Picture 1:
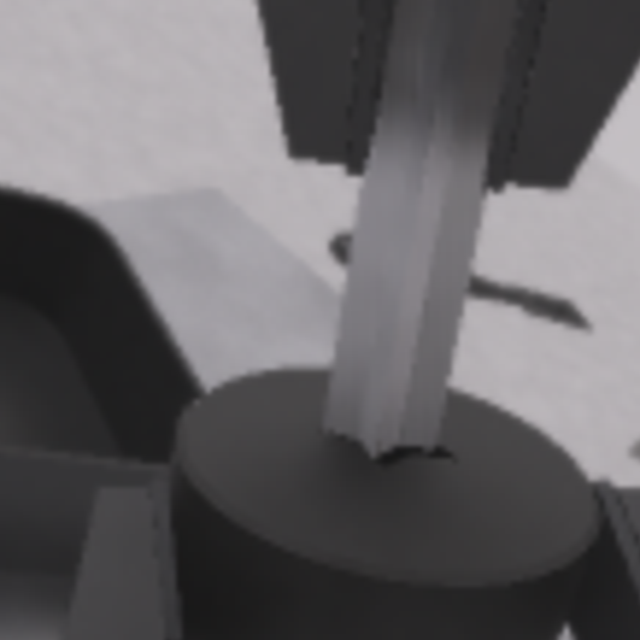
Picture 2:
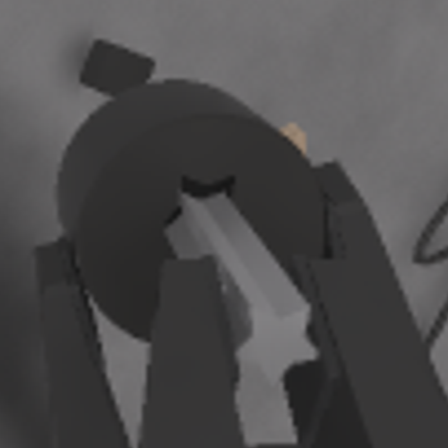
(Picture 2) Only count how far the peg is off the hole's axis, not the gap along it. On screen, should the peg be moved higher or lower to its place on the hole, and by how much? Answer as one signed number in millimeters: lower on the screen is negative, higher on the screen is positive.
+2 mm
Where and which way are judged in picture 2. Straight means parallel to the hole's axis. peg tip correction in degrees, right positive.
-3.2
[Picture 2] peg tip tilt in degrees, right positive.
3.2
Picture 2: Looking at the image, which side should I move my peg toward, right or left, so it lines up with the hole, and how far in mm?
Right, 1 mm
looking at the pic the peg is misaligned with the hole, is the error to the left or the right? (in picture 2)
to the left
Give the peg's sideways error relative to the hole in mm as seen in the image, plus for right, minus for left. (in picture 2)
-1 mm
